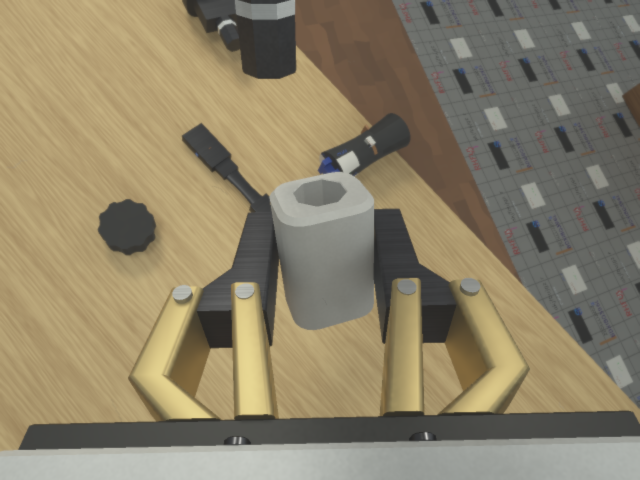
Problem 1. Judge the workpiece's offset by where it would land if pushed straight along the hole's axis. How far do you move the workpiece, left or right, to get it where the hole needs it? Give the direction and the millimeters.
9.5 mm right

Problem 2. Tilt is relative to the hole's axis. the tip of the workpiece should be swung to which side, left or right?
right

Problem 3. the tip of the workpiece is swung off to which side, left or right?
left

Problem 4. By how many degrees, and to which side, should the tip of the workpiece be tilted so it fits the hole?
4° to the right

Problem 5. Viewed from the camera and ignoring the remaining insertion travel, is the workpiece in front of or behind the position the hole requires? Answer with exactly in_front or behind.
behind

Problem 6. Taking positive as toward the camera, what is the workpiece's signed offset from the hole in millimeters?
-11.0 mm

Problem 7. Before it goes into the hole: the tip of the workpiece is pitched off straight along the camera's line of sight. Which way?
Away from the lens

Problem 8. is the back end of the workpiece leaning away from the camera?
no

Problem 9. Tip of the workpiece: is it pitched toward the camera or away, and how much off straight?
Away, 5°
